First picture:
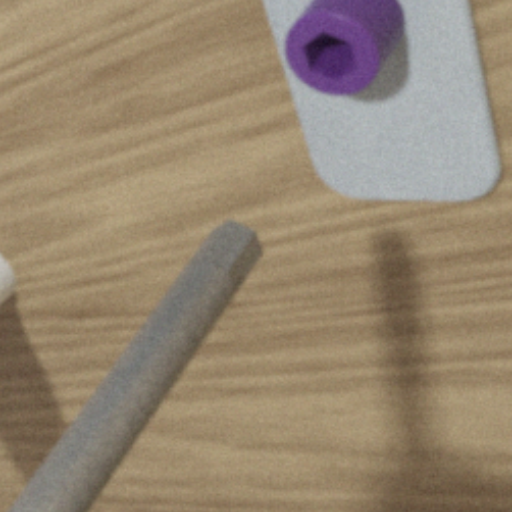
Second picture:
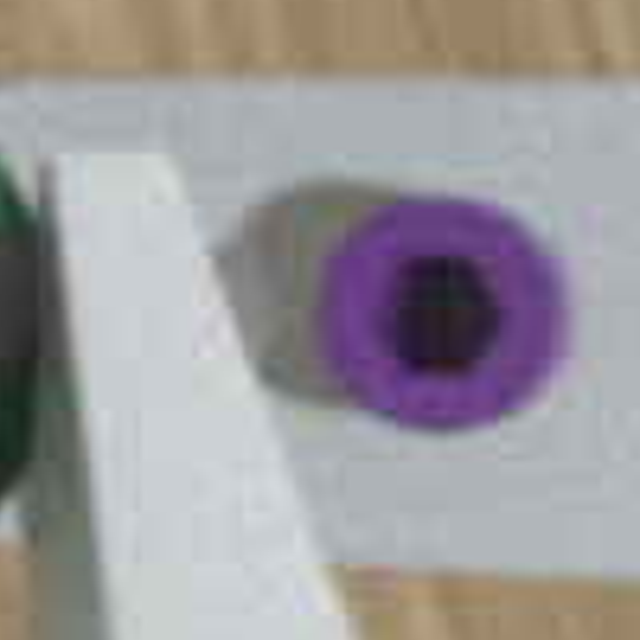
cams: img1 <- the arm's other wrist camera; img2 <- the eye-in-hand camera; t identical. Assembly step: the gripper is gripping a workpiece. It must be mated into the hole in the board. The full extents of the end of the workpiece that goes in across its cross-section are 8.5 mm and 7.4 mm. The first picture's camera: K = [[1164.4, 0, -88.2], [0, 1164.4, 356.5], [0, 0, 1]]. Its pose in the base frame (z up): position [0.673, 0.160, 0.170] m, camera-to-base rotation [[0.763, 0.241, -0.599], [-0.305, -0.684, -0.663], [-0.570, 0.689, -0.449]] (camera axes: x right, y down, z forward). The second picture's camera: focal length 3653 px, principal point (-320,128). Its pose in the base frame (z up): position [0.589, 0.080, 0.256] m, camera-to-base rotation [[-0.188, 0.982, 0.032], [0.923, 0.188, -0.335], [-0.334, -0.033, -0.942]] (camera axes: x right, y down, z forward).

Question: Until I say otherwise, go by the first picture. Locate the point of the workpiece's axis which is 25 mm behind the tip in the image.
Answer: (160,351)
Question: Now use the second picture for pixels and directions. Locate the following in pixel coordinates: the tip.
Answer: (212,315)
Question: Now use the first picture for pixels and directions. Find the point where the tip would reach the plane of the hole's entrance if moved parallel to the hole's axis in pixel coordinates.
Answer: (338,95)
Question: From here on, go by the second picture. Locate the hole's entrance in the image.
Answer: (435,315)
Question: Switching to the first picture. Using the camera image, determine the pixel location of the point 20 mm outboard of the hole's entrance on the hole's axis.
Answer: (276,131)
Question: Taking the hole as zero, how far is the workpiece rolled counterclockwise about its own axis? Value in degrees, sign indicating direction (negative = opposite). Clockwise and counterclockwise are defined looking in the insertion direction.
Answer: 1
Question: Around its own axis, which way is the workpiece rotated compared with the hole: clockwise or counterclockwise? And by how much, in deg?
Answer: counterclockwise, 1°
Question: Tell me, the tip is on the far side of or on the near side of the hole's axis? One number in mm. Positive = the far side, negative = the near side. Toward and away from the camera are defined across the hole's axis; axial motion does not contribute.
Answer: 5.7
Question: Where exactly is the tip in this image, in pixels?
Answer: (239,238)
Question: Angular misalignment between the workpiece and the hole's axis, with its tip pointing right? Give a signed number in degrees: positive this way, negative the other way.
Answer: 0
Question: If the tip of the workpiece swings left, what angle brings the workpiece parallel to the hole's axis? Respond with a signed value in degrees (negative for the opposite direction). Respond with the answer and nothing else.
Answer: 0
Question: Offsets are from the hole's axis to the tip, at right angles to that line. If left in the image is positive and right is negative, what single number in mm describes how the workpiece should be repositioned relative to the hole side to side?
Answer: +4.7 mm
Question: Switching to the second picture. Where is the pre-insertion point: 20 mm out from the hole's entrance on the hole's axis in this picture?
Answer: (389,320)
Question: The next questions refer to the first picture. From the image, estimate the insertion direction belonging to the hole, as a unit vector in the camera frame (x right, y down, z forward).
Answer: [0.57, -0.69, 0.45]
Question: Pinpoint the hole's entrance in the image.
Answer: (329,56)
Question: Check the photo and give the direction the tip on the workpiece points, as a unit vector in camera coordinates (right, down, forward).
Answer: [0.57, -0.69, 0.44]
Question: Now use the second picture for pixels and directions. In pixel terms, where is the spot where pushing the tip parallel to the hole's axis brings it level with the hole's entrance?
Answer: (322,307)
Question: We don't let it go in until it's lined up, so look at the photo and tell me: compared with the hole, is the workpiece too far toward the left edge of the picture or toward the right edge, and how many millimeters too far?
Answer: Toward the left edge, 7.4 mm
